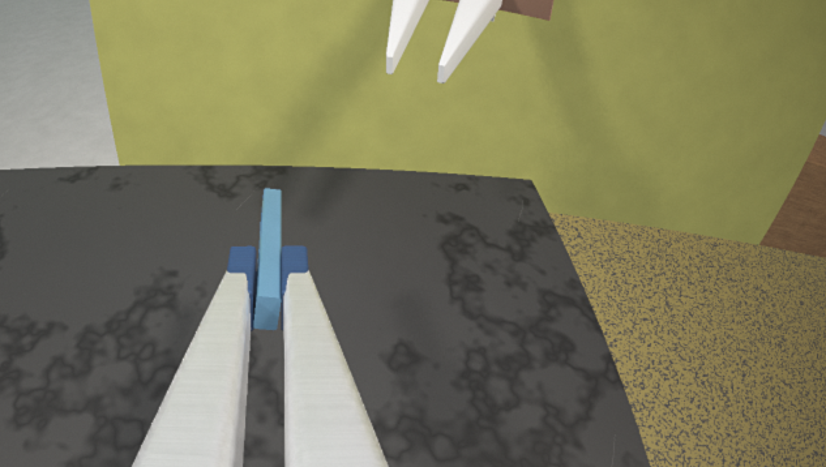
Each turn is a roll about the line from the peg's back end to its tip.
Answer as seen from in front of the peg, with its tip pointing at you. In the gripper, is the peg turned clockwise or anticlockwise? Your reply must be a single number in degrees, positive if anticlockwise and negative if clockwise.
7
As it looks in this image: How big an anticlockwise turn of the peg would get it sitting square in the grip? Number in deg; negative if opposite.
7
